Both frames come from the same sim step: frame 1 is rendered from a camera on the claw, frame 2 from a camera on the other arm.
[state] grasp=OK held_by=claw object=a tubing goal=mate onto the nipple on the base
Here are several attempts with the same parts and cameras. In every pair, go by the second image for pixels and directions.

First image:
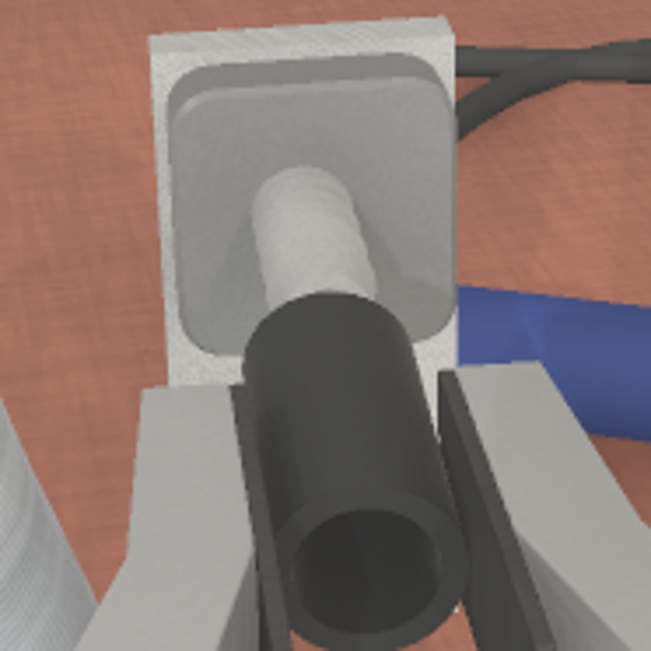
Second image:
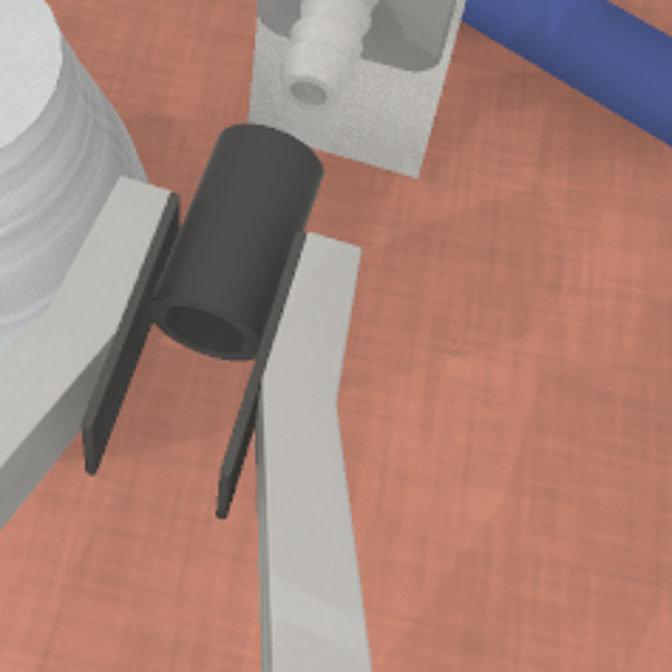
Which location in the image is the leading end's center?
[270, 156]

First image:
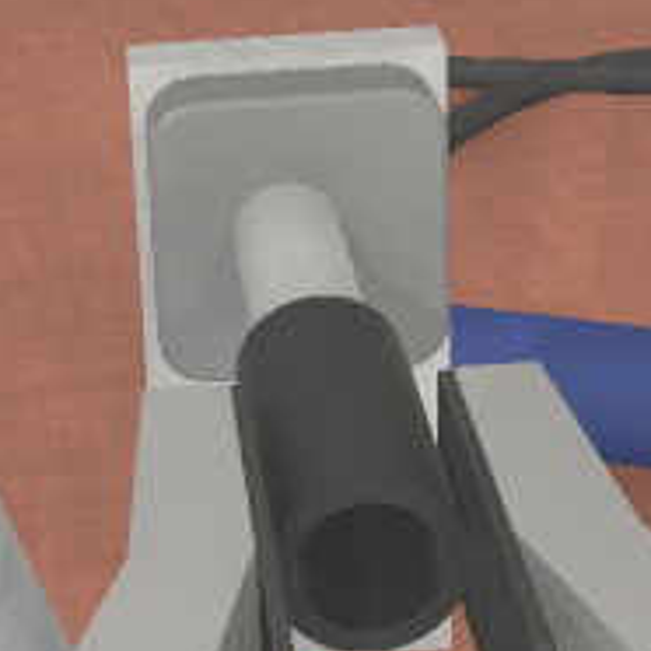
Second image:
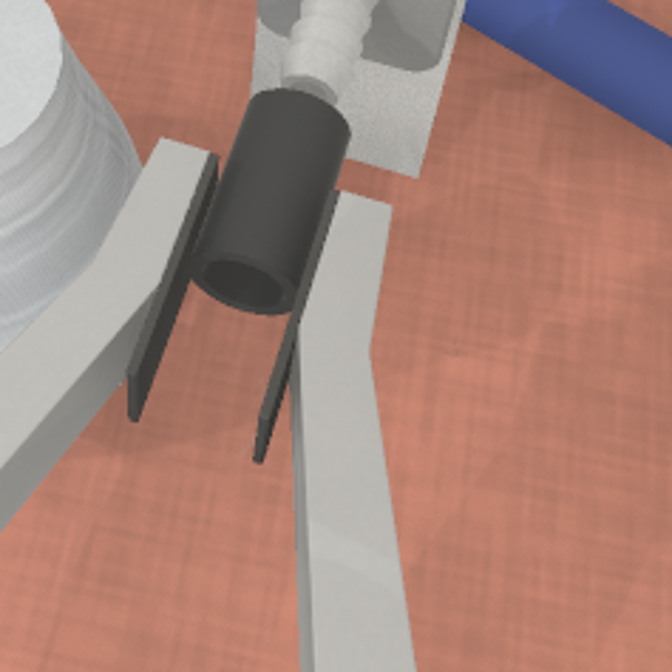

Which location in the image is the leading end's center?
[299, 120]

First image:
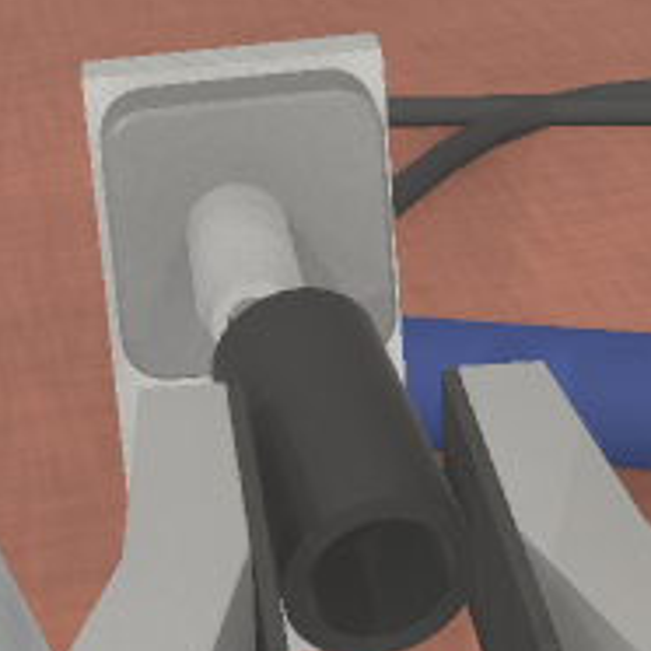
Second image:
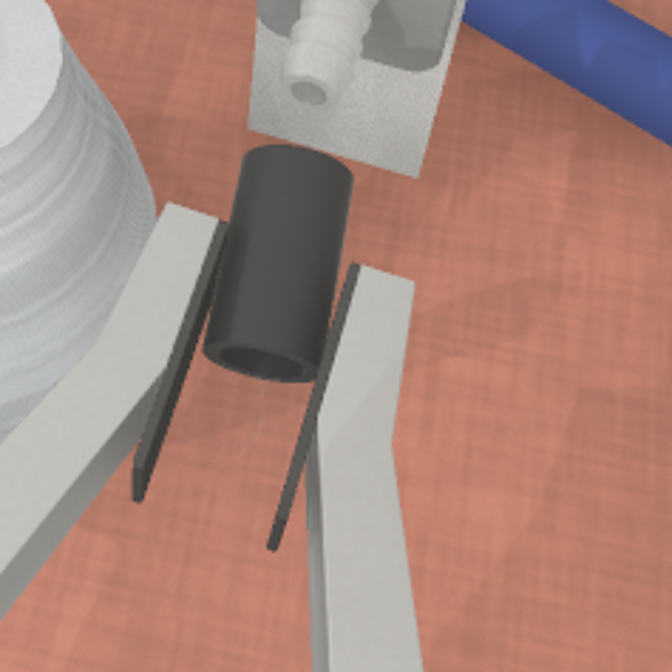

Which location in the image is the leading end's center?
[298, 168]

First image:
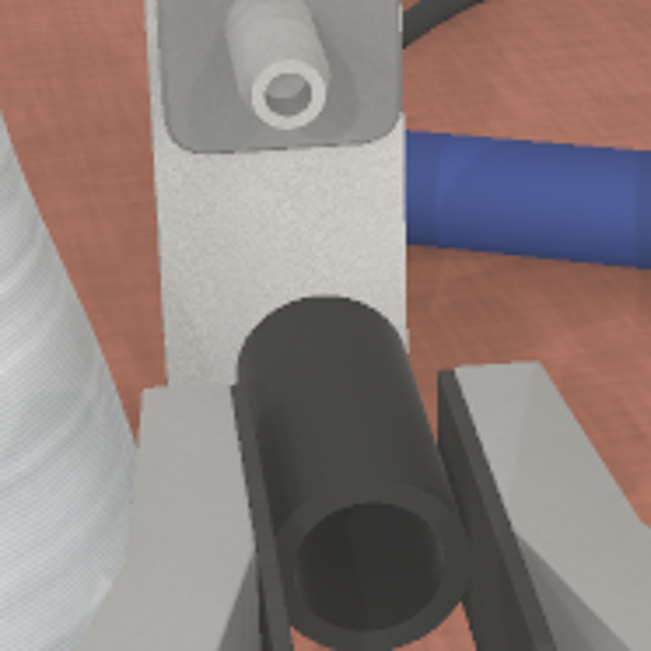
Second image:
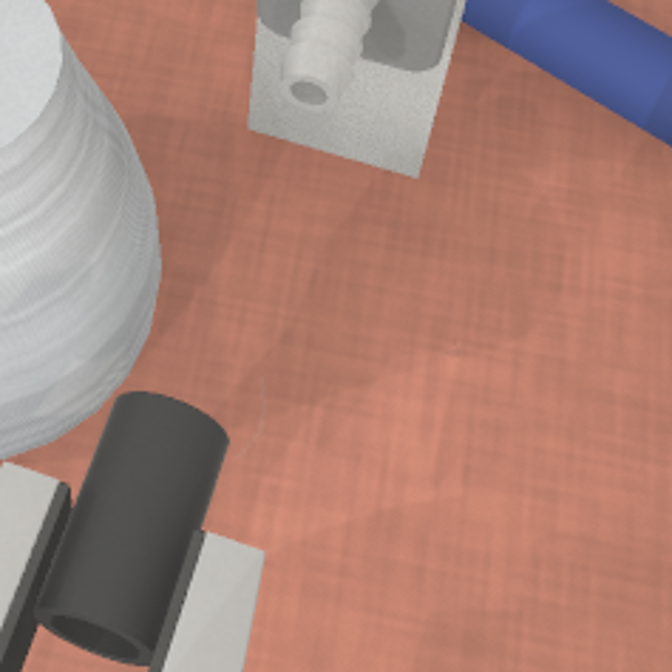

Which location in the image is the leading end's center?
[172, 421]
